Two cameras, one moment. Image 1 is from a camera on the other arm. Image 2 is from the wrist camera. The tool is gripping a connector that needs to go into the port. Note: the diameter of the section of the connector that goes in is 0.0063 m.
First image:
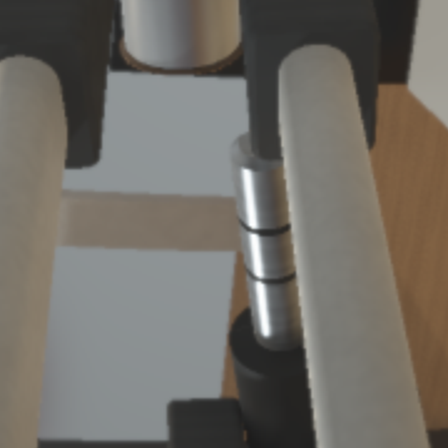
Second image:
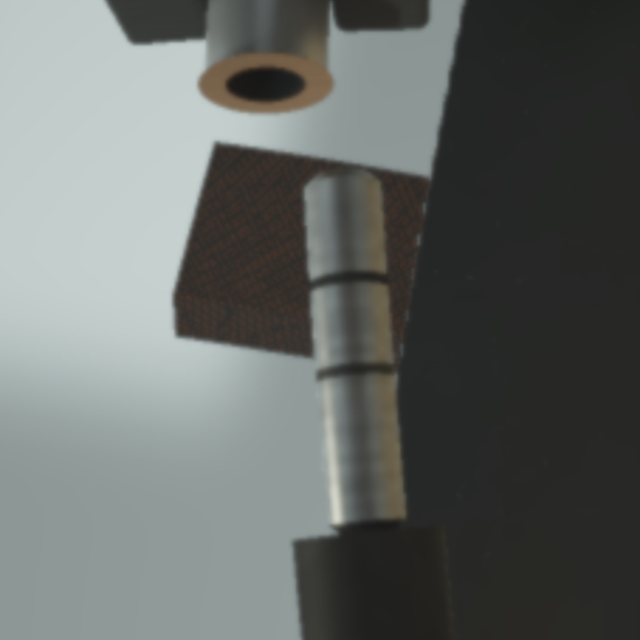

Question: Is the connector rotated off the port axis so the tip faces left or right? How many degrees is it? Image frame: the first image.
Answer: Left, 3°
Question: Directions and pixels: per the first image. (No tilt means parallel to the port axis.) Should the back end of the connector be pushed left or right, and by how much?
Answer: Left, 3°
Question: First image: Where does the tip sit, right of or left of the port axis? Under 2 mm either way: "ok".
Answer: Right
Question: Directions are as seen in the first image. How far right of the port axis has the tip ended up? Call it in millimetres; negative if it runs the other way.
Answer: 7
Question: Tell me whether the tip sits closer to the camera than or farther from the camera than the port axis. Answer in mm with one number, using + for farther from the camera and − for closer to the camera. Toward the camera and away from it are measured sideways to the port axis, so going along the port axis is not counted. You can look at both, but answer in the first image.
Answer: -2
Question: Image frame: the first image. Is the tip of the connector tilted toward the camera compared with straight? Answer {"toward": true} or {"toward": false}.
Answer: {"toward": true}
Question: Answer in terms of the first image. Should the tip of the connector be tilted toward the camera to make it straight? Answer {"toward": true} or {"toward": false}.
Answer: {"toward": false}
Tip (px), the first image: (261, 142)
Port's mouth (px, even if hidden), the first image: (182, 42)
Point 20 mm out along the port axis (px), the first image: (195, 208)
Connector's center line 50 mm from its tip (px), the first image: (294, 430)
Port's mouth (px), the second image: (265, 84)
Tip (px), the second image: (342, 176)
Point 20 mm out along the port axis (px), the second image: (260, 297)
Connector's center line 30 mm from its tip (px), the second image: (367, 533)
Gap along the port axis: 10 mm
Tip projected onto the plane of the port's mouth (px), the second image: (343, 68)
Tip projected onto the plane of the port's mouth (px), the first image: (257, 52)
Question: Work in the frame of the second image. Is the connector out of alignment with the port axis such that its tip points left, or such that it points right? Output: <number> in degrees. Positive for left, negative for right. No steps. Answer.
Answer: 4
